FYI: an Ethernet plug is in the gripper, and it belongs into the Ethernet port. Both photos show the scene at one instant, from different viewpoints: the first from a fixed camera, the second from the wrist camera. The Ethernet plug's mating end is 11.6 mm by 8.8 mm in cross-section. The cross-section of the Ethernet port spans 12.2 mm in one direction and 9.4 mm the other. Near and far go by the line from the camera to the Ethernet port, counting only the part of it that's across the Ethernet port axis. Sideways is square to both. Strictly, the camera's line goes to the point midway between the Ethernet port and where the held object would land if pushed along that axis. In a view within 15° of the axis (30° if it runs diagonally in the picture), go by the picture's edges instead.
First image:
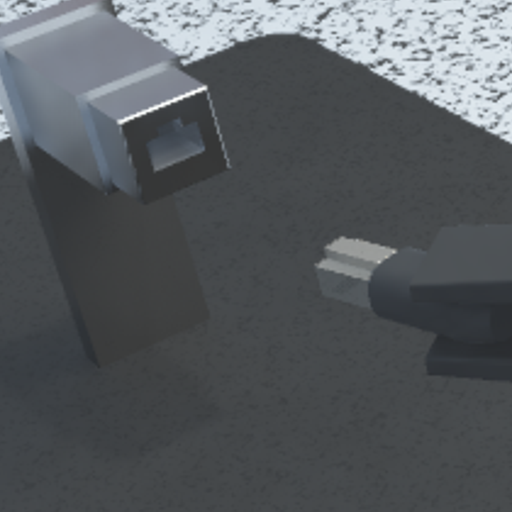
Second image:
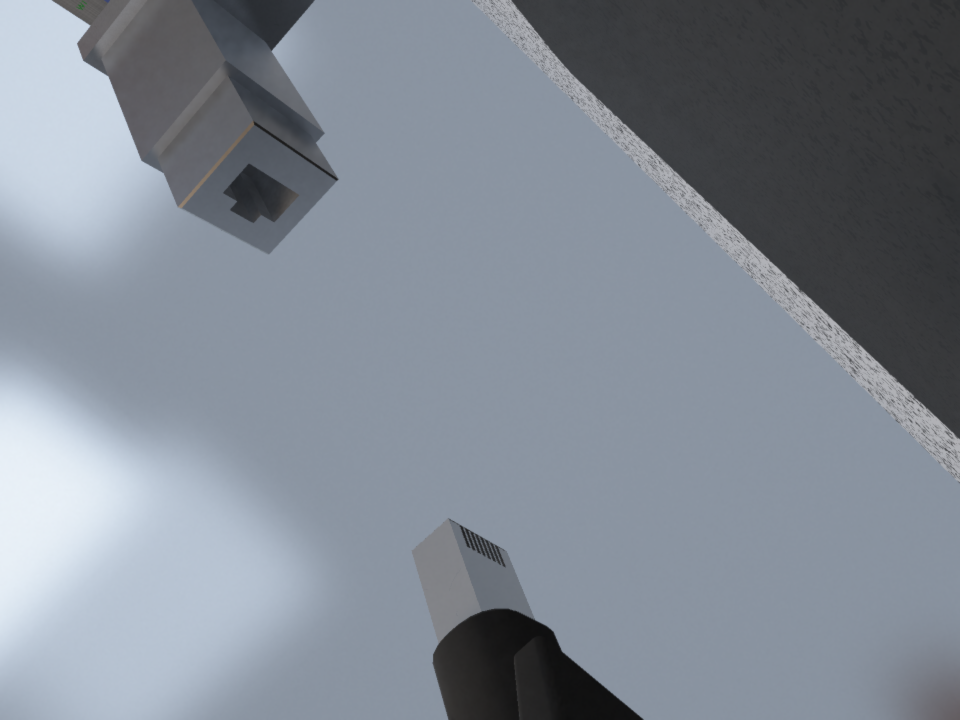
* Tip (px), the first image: (338, 266)
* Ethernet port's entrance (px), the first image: (175, 146)
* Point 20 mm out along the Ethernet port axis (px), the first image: (217, 173)
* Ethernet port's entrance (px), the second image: (262, 194)
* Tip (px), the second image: (459, 549)
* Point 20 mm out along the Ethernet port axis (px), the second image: (298, 262)
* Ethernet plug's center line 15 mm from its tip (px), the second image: (494, 646)
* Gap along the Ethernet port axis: 0.0780 m
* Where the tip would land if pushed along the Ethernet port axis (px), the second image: (274, 201)
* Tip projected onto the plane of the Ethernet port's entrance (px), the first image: (163, 151)
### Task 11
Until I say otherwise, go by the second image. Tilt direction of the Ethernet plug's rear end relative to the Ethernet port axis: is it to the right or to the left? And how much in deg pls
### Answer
7 deg left
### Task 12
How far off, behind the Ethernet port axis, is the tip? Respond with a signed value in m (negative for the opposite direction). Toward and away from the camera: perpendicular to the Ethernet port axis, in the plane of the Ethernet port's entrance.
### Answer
0.0027
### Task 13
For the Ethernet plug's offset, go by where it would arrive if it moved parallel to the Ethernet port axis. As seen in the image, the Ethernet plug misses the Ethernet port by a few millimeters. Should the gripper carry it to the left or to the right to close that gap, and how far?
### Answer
To the left, 1.3 mm
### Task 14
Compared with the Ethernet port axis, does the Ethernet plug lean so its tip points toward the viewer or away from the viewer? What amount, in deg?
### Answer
16 deg away
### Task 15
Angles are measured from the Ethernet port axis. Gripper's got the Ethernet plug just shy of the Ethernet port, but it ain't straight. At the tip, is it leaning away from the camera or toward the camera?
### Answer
Away
